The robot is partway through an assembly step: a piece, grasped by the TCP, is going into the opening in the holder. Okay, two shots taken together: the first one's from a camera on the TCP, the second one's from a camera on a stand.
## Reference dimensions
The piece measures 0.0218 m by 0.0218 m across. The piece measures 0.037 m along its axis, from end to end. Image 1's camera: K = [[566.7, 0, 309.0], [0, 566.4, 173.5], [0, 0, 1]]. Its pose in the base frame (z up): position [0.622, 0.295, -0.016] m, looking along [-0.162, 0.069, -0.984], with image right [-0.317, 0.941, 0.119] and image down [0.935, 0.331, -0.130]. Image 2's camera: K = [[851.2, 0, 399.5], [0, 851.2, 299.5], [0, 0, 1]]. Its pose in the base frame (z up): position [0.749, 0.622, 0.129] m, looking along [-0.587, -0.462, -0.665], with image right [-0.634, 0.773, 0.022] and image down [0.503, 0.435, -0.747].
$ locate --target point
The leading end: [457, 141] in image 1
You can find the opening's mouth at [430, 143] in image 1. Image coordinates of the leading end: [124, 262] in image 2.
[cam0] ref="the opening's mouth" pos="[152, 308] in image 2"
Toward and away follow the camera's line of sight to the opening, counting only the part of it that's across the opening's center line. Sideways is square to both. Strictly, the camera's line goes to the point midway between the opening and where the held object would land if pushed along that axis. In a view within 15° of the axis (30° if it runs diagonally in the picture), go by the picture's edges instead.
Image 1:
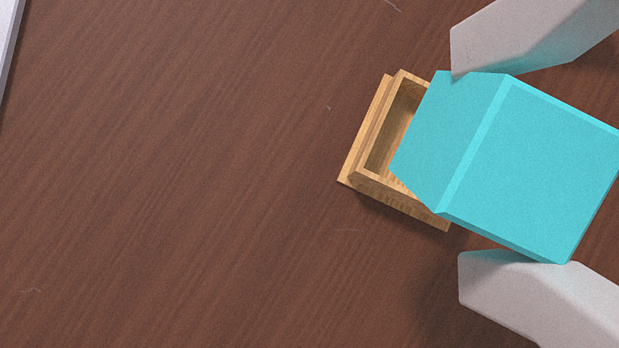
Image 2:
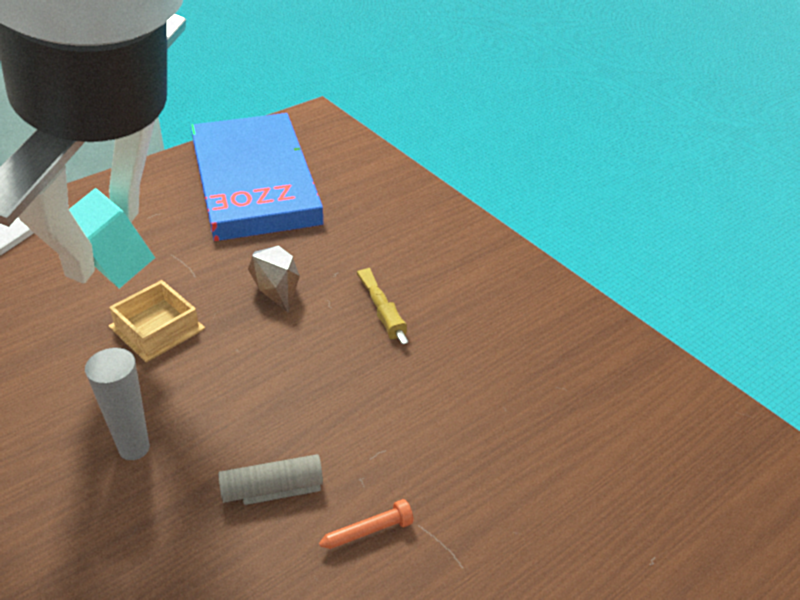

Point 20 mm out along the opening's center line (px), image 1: [458, 127]
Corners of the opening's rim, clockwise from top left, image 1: [403, 76], [494, 120], [457, 212], [363, 167]
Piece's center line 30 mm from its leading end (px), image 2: [96, 224]
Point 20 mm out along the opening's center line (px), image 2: [145, 277]
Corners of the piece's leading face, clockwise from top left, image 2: [96, 265], [129, 238], [153, 259], [120, 287]
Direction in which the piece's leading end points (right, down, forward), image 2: [0.15, 0.52, 0.84]
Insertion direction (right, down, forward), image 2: [-0.02, 0.75, 0.66]
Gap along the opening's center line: 31.8 mm
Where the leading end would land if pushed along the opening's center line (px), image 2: [137, 312]
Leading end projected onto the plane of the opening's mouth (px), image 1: [411, 164]
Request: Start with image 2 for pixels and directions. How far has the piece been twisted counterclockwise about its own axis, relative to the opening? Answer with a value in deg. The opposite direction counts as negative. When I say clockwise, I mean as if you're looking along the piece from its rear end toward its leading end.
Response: 1
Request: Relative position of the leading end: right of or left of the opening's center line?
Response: Left
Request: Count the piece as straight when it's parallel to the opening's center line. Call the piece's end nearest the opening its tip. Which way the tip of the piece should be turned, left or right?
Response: It should be turned to the left.
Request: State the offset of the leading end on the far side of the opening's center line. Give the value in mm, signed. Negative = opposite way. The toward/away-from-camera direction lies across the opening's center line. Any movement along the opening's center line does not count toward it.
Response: -0.8
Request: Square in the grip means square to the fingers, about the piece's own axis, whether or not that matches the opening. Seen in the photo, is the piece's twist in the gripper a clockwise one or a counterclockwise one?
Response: It's a clockwise twist.
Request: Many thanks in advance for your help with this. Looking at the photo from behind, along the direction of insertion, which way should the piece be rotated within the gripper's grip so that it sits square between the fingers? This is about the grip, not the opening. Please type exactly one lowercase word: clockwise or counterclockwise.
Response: counterclockwise
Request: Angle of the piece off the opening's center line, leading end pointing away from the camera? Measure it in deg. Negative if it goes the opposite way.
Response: 12
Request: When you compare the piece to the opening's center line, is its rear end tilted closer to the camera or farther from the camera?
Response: Closer
